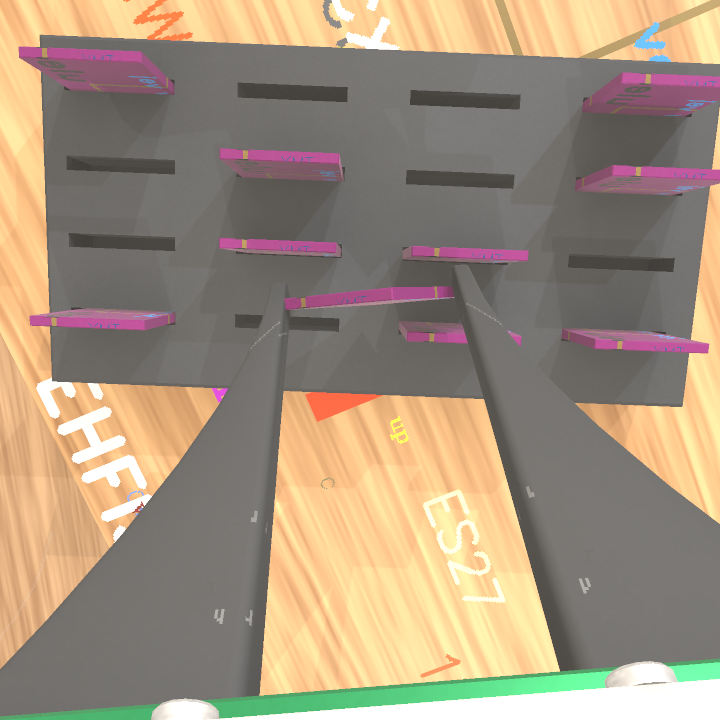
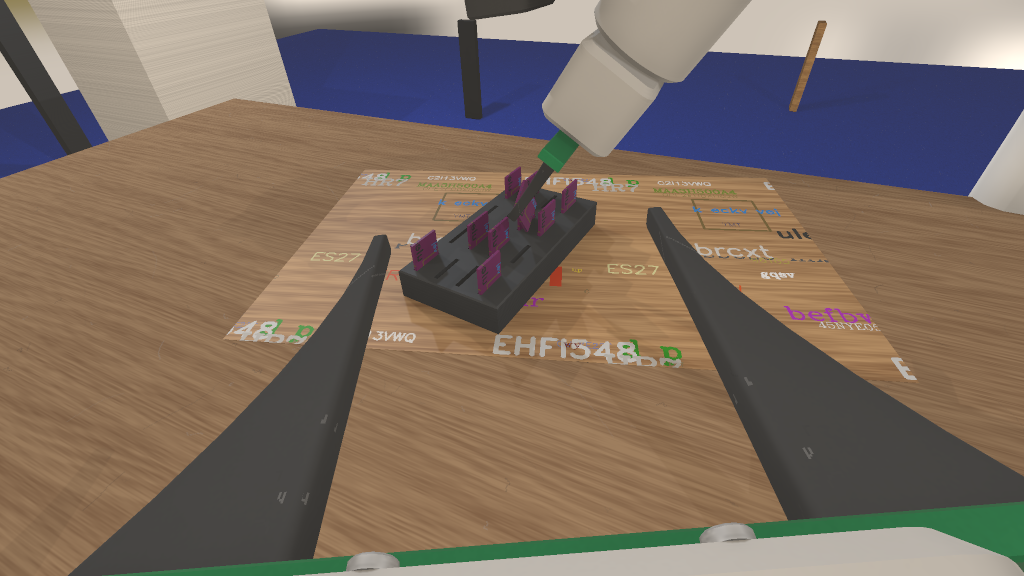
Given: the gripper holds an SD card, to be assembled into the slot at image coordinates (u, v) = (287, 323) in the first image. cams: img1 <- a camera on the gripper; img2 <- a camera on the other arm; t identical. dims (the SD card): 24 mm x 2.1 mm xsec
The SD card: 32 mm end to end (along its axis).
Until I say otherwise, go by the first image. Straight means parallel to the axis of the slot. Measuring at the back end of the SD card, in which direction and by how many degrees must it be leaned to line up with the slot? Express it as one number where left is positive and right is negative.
-34°
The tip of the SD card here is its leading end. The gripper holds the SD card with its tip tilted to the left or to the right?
The tip is tilted to the right.
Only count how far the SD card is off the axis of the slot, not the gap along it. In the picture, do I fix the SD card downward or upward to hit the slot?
Fix it downward in the picture.
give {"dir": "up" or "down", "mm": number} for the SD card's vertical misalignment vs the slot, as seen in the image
{"dir": "up", "mm": 7}
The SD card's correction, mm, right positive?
-31 mm
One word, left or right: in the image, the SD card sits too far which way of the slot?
right
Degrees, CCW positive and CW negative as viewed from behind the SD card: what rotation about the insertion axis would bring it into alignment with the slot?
-8°
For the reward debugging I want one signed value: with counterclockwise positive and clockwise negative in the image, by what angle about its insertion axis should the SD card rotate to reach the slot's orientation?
-8°
